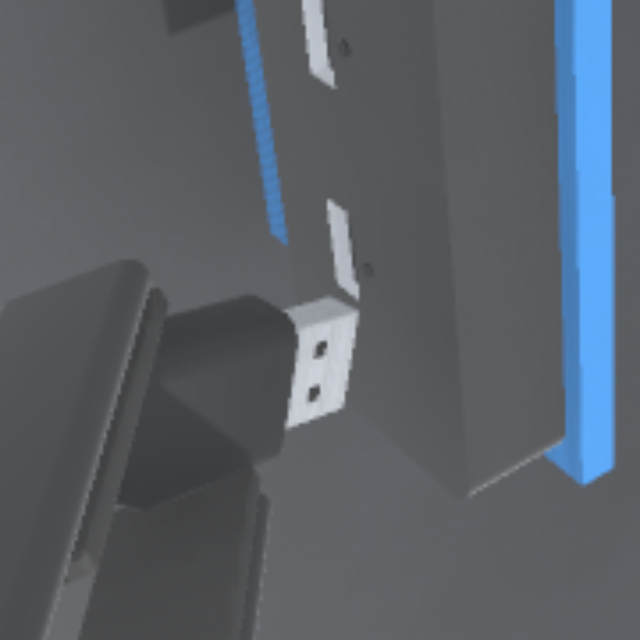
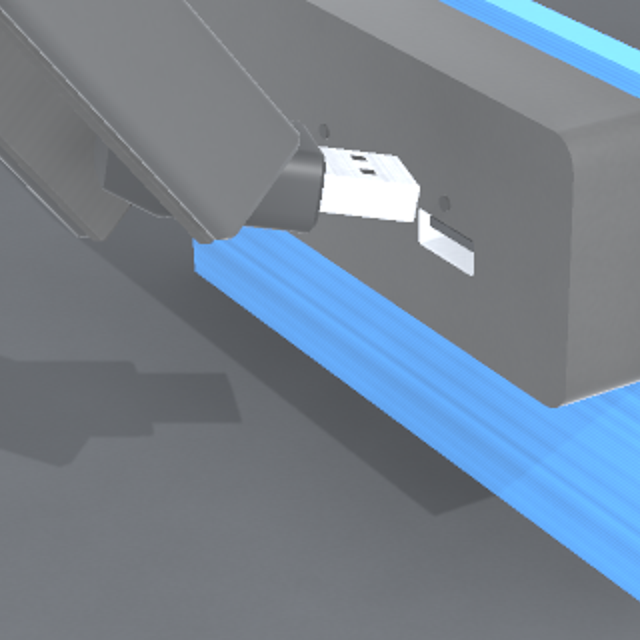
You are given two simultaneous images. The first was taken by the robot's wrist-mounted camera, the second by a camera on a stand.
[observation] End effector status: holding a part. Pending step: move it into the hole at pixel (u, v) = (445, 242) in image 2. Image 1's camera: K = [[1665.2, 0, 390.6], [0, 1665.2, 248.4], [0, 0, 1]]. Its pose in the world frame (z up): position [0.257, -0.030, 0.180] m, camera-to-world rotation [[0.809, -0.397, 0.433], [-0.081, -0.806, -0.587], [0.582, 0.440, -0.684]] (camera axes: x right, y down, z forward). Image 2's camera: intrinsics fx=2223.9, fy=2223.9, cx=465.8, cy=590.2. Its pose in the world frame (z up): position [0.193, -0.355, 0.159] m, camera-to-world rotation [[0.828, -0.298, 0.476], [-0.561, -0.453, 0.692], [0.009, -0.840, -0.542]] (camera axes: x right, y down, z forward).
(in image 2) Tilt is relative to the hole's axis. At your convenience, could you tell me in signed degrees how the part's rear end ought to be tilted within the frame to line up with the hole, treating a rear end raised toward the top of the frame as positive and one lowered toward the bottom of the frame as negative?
-20°
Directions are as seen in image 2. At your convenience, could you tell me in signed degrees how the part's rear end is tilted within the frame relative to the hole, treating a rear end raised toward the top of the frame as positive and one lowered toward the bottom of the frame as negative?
+20°
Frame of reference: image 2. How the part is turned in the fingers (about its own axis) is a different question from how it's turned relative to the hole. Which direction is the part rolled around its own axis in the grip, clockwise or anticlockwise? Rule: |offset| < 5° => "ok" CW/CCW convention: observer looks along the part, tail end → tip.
clockwise
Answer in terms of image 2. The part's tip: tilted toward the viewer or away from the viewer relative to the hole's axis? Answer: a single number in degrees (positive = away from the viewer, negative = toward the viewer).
-13
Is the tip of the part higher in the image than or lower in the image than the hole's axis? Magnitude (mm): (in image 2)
7.4 mm higher
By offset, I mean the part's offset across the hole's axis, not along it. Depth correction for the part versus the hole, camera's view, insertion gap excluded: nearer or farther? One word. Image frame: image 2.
farther
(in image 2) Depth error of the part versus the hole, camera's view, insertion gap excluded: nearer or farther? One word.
nearer
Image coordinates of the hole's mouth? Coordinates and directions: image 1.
(343, 250)
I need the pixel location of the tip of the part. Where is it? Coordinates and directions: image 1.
(337, 352)
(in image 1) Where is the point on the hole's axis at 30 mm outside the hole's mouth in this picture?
(114, 360)
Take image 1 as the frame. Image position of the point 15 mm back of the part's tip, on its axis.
(240, 384)
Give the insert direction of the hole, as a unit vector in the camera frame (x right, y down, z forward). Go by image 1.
[0.81, -0.40, 0.43]
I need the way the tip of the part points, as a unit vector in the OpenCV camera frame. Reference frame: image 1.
[0.65, -0.18, 0.74]
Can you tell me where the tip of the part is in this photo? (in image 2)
(406, 188)
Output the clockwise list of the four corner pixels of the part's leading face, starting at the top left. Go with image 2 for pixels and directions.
(398, 155), (421, 186), (414, 223), (391, 191)
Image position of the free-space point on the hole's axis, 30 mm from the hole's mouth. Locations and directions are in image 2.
(234, 299)
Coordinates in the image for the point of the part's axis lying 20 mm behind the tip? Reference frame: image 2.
(241, 169)
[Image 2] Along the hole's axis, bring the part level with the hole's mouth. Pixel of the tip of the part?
(465, 174)
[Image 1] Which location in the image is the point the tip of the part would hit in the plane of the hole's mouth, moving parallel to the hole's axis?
(399, 320)
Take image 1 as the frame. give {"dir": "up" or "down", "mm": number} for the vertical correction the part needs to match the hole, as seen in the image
{"dir": "up", "mm": 10.0}
